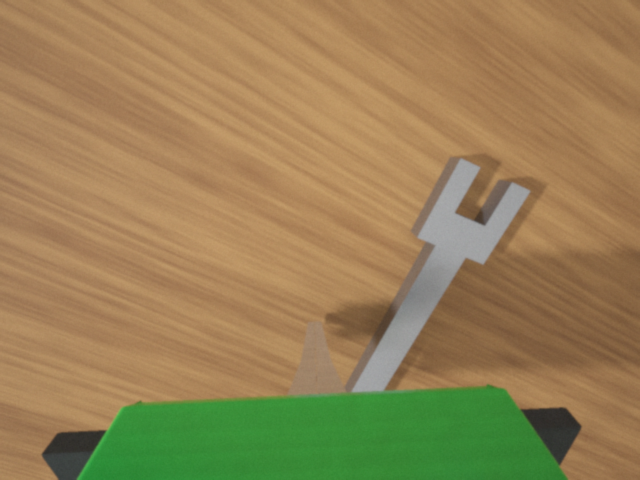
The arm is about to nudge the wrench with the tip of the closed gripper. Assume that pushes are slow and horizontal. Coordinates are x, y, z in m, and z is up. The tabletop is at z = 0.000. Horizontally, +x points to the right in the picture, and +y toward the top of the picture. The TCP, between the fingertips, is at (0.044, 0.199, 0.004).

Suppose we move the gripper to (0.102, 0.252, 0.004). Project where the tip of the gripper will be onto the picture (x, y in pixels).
(471, 197)

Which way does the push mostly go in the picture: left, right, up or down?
right

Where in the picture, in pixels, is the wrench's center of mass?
(396, 331)

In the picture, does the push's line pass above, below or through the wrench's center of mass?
Above it

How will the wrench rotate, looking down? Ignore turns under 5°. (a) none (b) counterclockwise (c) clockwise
c
